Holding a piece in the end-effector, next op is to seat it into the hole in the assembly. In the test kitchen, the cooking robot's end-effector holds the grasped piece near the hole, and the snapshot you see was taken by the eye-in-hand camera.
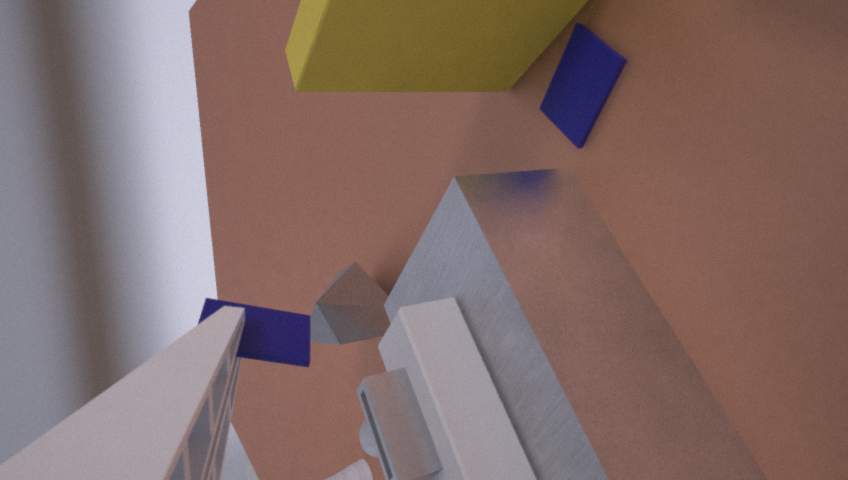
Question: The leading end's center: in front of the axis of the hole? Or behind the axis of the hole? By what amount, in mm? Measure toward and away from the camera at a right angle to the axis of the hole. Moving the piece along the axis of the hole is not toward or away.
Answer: behind, 8.4 mm
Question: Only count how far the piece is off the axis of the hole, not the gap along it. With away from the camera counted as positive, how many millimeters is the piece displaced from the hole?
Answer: 8.4 mm
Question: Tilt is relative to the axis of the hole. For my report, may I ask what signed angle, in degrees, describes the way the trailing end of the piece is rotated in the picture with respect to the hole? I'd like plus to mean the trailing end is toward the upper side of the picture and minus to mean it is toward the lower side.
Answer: +21°
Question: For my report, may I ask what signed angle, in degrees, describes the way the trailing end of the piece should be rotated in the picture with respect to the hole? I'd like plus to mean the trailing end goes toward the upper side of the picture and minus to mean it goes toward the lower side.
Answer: -21°
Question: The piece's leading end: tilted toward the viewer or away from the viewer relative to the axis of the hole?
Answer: toward
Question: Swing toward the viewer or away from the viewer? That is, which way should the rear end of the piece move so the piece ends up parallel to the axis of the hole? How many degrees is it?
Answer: toward, 6°
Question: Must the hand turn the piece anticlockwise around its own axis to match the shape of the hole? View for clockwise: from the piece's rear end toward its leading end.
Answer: no
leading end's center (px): x=309, y=340
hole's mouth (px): x=376, y=433
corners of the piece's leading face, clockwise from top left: x=310, y=315, x=310, y=361, x=308, y=367, x=309, y=321
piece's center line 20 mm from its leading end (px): x=241, y=329
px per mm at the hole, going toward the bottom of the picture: 3.6
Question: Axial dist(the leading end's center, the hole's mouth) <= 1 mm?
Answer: no
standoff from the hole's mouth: 11.1 mm
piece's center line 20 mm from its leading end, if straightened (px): x=241, y=353
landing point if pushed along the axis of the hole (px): x=344, y=332
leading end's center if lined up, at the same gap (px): x=339, y=444
